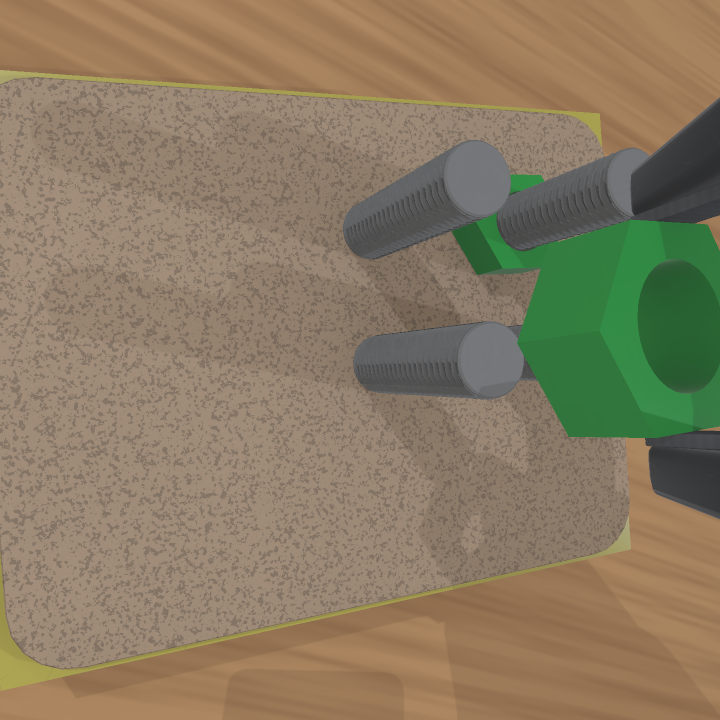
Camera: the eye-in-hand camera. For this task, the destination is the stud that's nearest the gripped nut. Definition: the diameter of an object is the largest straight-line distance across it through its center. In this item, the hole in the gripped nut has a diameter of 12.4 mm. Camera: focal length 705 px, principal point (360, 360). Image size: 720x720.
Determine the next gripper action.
Tilt the gripped nut's rear end 3° down in the image and 8° closer to the camera, pivoting on its leading end. Move the gripped nut 2 mm down in the image and 7 mm farther from the camera. Then slide it straight on.
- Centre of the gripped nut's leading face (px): (594, 338)
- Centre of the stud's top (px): (492, 359)
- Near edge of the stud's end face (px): (458, 361)
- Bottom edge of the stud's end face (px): (494, 398)
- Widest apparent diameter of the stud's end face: 77 px
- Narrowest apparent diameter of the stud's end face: 66 px
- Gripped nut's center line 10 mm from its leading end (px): (680, 326)
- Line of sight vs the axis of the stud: 33°
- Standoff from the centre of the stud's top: 31 mm
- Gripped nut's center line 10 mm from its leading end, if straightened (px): (670, 332)
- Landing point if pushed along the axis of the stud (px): (448, 348)
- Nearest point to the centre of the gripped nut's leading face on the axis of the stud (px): (650, 354)
